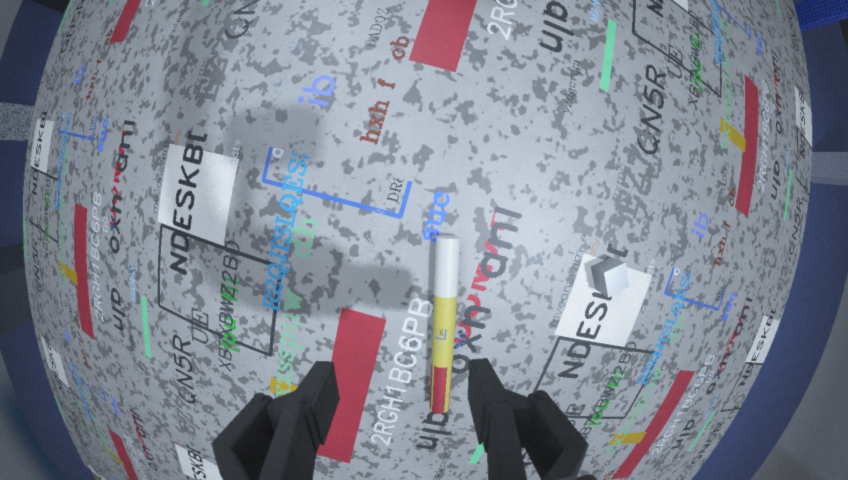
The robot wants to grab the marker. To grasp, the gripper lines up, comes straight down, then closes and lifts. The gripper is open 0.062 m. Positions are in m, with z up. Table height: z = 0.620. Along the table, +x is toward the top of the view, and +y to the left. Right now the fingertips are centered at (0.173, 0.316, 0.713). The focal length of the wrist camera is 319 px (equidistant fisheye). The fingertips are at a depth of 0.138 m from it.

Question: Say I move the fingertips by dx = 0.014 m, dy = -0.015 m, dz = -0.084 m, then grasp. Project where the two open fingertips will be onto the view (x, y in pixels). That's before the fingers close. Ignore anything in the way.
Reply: (384, 297) and (472, 294)

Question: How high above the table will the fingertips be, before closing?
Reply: 0.008 m

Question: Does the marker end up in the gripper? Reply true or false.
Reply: true
